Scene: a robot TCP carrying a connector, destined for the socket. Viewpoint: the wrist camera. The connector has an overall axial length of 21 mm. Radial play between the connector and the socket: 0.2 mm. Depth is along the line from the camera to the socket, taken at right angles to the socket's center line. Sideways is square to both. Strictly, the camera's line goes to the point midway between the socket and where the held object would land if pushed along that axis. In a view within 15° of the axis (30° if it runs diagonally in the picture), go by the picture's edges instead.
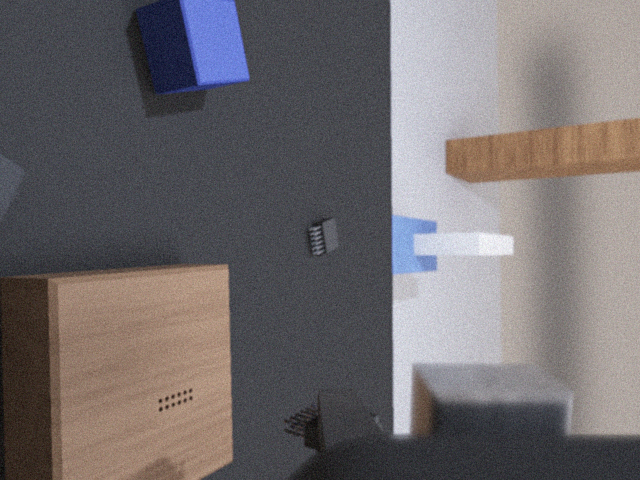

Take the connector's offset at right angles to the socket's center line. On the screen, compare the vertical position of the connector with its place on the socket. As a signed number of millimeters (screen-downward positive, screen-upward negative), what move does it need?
+1.3 mm
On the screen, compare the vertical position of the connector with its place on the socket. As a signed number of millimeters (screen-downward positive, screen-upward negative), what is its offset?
-1.3 mm
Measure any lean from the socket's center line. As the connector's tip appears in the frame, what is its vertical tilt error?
Tip tilted up
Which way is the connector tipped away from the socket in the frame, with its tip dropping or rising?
rising
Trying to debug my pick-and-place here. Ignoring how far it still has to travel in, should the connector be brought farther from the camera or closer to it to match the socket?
Closer
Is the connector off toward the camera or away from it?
away
